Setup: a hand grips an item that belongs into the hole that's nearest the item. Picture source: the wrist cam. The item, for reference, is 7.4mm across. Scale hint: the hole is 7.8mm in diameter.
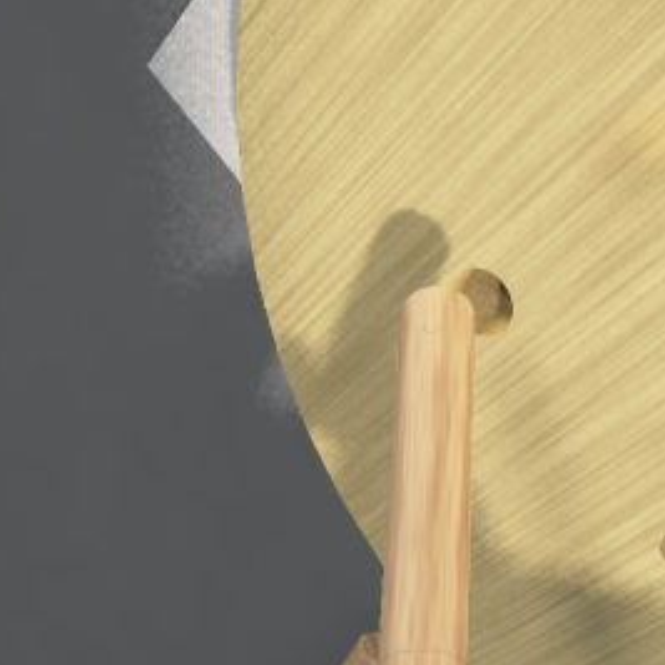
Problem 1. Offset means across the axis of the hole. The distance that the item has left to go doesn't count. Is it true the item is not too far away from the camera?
Yes
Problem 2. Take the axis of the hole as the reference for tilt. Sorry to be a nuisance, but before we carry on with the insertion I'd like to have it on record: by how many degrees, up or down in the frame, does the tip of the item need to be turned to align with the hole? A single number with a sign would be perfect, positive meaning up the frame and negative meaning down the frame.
-26.9°
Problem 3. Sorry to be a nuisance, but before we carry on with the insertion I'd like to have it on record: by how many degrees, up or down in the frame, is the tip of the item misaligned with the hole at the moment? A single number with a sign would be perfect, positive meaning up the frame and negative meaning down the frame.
+26.9°
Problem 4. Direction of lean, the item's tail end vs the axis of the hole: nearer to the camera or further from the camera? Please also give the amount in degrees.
14.0° nearer
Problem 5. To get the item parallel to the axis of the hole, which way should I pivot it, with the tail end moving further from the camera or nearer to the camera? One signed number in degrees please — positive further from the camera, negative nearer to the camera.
14.0
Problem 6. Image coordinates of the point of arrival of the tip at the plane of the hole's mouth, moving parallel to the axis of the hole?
(532, 230)
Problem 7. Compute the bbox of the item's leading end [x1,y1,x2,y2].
[406, 288, 467, 340]
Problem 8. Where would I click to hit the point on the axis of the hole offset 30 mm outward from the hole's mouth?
(333, 436)
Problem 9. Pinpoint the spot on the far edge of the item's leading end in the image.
(418, 335)
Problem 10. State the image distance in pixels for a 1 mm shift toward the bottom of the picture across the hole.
9.3
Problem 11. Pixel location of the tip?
(437, 314)
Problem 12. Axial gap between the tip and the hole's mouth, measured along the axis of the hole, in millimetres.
19 mm
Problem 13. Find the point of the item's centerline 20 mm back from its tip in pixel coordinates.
(431, 455)
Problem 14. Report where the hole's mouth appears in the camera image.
(481, 302)
